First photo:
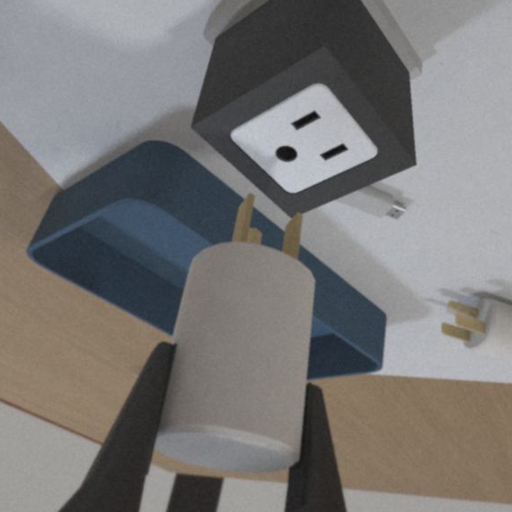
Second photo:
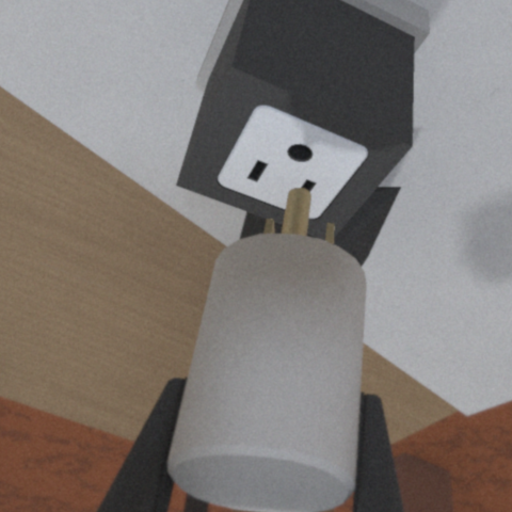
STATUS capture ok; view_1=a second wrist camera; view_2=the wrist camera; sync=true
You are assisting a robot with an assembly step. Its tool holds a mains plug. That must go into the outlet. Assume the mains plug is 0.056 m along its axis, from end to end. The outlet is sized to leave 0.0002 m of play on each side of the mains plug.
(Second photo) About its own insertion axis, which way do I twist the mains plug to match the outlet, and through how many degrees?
Clockwise, through 25.2 degrees.
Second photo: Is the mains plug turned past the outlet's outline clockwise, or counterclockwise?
counterclockwise
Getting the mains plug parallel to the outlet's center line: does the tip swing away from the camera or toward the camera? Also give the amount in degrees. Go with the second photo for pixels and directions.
2.1° toward
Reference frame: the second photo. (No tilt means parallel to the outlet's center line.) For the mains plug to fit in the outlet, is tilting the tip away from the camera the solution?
No
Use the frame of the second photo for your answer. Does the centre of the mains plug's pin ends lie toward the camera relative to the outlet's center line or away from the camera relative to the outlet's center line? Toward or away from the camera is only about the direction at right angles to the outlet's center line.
Toward
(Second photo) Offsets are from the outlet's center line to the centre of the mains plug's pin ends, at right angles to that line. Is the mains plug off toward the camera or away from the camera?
toward the camera
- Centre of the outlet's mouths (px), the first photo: [304, 144]
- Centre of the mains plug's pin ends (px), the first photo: [262, 220]
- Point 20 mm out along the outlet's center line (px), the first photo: [298, 202]
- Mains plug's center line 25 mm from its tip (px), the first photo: [247, 309]
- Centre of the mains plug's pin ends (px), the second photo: [300, 213]
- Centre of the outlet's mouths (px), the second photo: [290, 168]
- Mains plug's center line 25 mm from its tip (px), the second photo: [285, 315]
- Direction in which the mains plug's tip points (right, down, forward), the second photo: [0.07, -0.78, 0.63]
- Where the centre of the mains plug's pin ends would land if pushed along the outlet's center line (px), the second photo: [311, 140]
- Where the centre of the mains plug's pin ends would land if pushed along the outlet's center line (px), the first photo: [270, 159]
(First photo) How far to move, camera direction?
7 mm toward the camera.
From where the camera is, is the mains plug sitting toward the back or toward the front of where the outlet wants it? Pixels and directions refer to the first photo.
back
